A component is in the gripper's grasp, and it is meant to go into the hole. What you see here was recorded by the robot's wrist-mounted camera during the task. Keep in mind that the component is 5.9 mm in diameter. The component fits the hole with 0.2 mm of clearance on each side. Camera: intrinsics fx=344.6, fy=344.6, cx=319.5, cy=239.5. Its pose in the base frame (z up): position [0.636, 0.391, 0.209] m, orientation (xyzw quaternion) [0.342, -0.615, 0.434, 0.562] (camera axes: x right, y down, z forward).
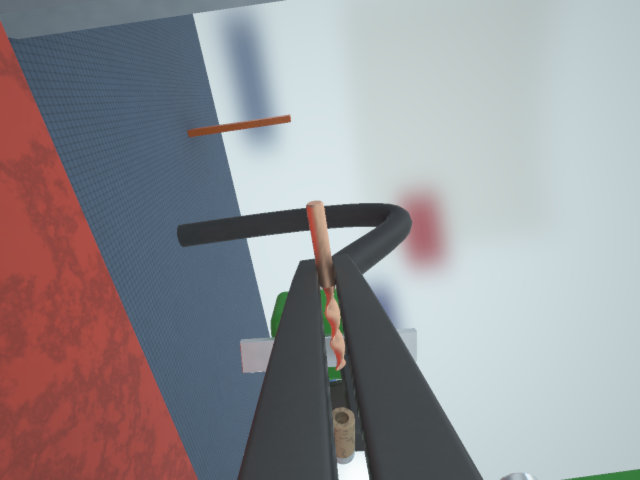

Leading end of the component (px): (340, 365)
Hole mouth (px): (341, 417)
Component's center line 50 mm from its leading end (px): (322, 255)
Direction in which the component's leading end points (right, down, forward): [0.15, 0.91, 0.39]
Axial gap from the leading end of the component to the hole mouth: 29 mm
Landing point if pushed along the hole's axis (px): (341, 417)
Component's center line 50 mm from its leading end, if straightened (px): (338, 254)
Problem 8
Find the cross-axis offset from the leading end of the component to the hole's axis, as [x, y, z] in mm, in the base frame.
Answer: [0.0, 0.0, 0.0]
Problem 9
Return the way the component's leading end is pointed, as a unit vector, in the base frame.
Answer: [-1.00, 0.00, 0.01]
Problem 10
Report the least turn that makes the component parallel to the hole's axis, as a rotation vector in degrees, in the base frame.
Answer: [0, -6, 0]
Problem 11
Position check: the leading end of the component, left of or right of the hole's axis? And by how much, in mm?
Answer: 0 mm
